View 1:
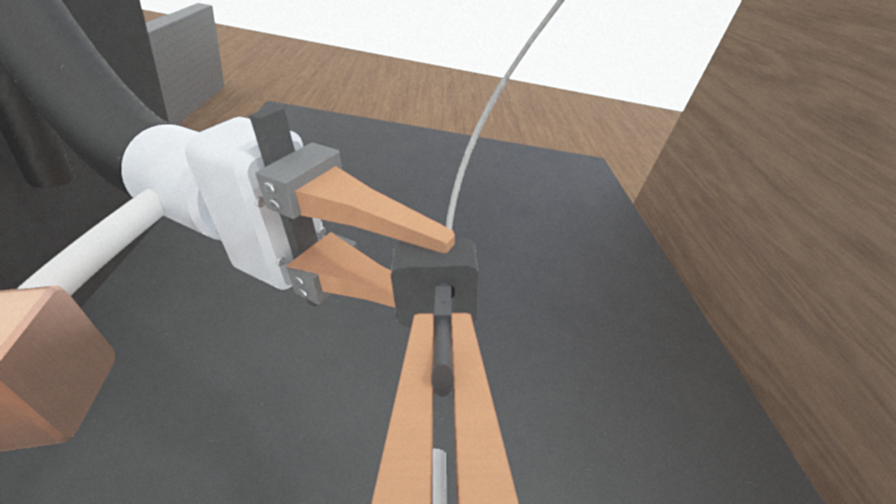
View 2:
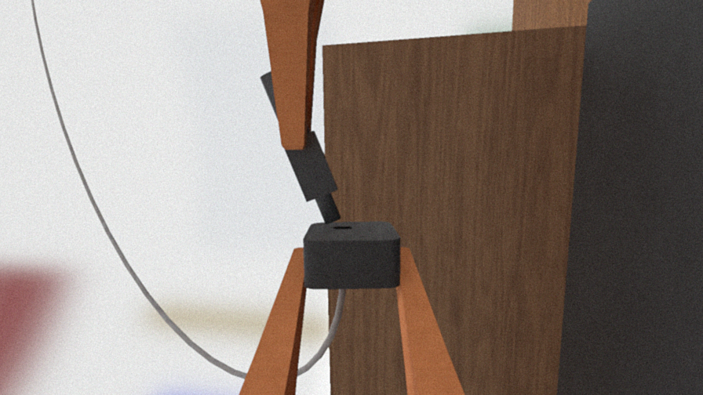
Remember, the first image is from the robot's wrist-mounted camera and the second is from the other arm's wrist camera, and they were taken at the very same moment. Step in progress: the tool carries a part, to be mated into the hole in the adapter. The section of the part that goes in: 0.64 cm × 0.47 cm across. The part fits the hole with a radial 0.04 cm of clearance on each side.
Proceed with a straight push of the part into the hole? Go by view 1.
Not yet. Swing the part's rear end 21° to the far side, pivoting on its tip. Move the part 1.3 mm right and 3.6 mm to the far side. Then guide it straight in.
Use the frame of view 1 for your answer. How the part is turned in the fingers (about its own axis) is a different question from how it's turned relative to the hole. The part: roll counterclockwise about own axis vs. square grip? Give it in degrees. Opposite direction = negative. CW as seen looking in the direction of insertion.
0
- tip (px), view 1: x=443, y=290
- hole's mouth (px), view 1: x=447, y=292
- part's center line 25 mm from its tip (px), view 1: x=443, y=321
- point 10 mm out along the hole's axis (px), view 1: x=447, y=311
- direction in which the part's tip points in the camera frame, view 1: [0.00, -0.31, 0.95]
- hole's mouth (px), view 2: x=343, y=227
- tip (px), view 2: x=333, y=221
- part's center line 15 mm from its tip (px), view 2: x=317, y=183
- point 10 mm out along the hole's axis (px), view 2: x=342, y=201
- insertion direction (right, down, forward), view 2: [0.01, 0.99, 0.13]
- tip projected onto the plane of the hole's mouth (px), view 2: x=333, y=228
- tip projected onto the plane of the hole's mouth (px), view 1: x=443, y=285
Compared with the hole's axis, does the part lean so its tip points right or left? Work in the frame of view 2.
right
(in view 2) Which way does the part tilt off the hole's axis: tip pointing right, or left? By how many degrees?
21° right
